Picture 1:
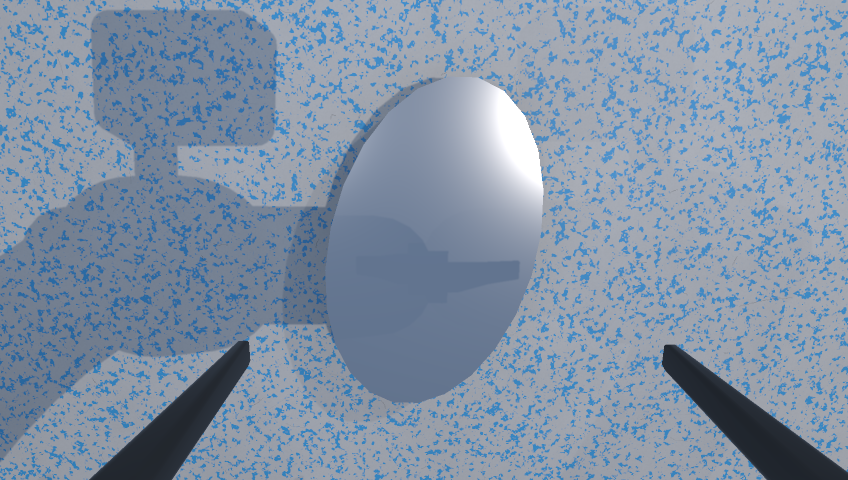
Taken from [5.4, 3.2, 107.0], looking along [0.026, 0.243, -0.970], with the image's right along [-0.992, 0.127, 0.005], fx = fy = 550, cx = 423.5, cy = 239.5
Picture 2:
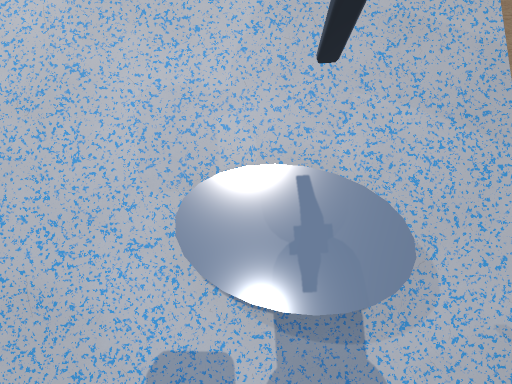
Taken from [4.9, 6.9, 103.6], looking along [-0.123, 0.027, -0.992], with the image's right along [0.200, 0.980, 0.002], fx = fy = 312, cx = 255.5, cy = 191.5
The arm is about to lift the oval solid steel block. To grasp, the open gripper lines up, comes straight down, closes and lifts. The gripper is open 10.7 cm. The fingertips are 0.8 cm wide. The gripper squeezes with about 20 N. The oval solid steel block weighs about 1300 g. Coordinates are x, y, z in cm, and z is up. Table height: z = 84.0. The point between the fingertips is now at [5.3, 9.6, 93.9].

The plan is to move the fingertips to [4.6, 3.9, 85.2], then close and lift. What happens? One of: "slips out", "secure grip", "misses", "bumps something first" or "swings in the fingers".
slips out

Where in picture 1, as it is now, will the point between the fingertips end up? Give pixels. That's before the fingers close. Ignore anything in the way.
[443, 116]

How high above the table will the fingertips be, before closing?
1.2 cm
